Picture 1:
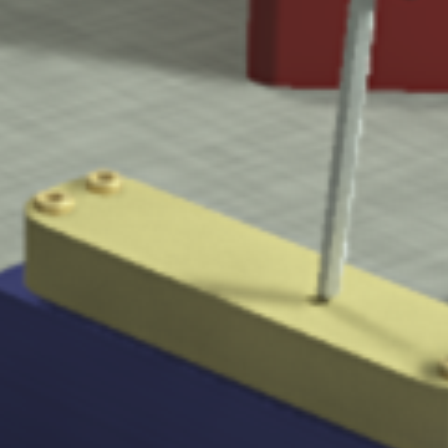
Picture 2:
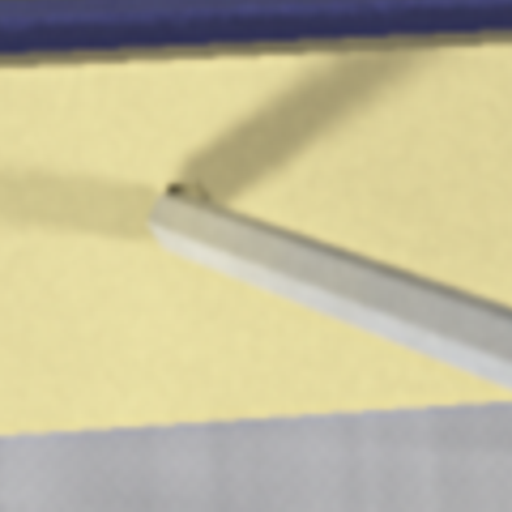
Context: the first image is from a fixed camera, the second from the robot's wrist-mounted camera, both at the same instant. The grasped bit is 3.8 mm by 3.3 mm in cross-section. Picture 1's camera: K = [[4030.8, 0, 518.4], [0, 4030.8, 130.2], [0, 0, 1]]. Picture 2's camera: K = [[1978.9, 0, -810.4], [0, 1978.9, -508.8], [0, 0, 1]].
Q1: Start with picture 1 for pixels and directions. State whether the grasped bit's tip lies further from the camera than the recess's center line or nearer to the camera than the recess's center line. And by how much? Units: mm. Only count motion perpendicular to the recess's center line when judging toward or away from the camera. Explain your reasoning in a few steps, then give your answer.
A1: Picture 1: tip at (327, 293), recess at (316, 299)
Picture 2: tip at (173, 220), recess at (188, 213)
Let g be the gap along the axis, d the offset away from picture 1's camera, and s the offset to the right in picture 1
s ≈ 1.6 mm
In picture 1 it looks 0.9 mm out along the axis: 0.9 g + 0.43 d = 0.9
In picture 2 it looks 0.6 mm across the axis (down is positive): 0.58 d + 0.81 s = 0.6
Solving: g = 1.6 mm, d = -1.2 mm
So: 1.2 mm nearer
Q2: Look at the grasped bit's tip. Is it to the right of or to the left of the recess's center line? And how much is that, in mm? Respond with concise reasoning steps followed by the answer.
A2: Tip at (327, 293), recess at (316, 299)
Gap along the axis ≈ 1.6 mm
Pushed straight in, it lands at (327, 303)
Its miss has a component of 11.1 px to the right
Scale that way ≈ 6.88 px/mm
Offset = 11.1 / 6.88 = 1.6 mm
So: 1.6 mm right
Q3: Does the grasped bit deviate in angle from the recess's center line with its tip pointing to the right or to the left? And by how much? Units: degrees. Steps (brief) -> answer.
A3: Tip at (327, 293)
30 mm back along its center line: (351, 101)
If it were straight, that would be at (335, 103)
The difference has a component of 15.1 px to the right
At about 7.03 px/mm, that's 15.1 / 7.03 = 2.1 mm
Its rear end leans asin(2.1 / 30) = 4° that way, so its tip points to the left
So: 4° left
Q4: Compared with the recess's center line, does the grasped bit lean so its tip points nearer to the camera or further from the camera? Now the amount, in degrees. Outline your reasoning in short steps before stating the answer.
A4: Tip at (327, 293)
30 mm back along its center line: (351, 101)
If it were straight, that would be at (335, 103)
The difference has a component of 3.3 px further from the camera
At about 2.69 px/mm, that's 3.3 / 2.69 = 1.2 mm
Its rear end leans asin(1.2 / 30) = 2° that way, so its tip points nearer to the camera
So: 2° nearer
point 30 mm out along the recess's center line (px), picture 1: (324, 109)
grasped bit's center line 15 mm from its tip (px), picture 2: (323, 276)
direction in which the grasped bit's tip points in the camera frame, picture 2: [-0.07, 0.15, 0.99]
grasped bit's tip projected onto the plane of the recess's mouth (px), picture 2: (159, 217)
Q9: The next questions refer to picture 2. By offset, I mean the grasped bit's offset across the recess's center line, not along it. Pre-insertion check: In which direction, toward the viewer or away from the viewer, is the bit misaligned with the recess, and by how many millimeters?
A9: Toward the viewer, 1.9 mm
